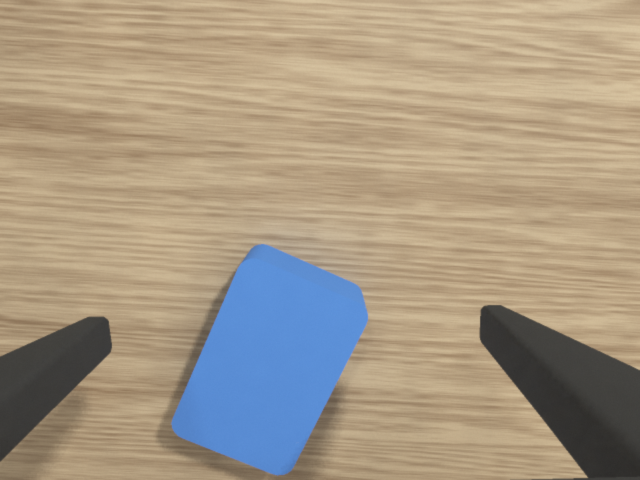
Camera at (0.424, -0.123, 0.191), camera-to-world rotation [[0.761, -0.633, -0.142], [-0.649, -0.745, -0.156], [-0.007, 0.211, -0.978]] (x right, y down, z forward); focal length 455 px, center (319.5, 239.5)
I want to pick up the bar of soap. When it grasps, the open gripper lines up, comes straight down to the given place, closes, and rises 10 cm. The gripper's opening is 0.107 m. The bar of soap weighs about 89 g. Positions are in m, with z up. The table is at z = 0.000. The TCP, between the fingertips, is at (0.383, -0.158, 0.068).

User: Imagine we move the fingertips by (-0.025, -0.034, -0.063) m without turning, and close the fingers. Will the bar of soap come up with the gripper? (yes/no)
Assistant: yes

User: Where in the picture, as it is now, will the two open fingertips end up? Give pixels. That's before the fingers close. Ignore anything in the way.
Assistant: (191, 362) and (432, 355)
